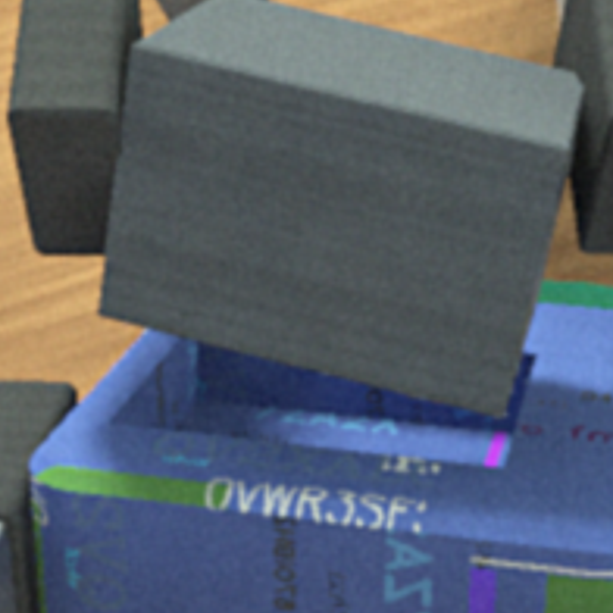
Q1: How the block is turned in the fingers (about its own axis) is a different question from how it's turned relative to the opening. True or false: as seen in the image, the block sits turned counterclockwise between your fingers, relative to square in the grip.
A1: False

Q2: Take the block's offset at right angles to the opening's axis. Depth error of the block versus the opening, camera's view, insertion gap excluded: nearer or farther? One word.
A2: nearer

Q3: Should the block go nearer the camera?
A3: No

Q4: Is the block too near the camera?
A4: Yes

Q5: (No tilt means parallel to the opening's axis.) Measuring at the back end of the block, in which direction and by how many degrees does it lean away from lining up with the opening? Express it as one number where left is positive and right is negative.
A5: -9.2°

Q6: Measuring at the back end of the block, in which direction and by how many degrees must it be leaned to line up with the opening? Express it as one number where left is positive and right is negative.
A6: +9.2°

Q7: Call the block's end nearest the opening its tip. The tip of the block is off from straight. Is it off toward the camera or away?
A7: away
